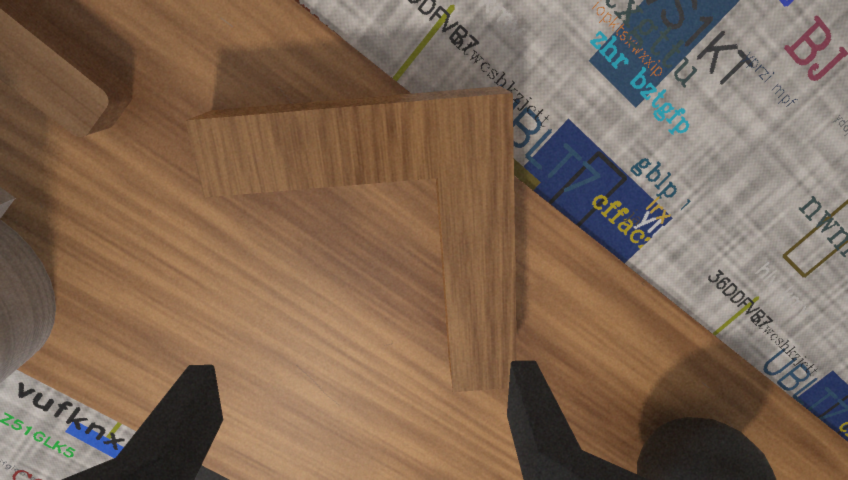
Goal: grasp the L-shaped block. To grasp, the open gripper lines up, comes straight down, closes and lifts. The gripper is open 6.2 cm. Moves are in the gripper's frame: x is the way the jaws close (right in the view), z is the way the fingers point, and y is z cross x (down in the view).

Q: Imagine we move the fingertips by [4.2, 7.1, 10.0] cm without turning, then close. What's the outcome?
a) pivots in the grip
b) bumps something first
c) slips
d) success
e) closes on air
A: d

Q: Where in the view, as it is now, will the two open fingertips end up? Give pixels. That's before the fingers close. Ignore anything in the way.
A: [412, 381] and [552, 379]

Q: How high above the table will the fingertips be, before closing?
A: 1.6 cm
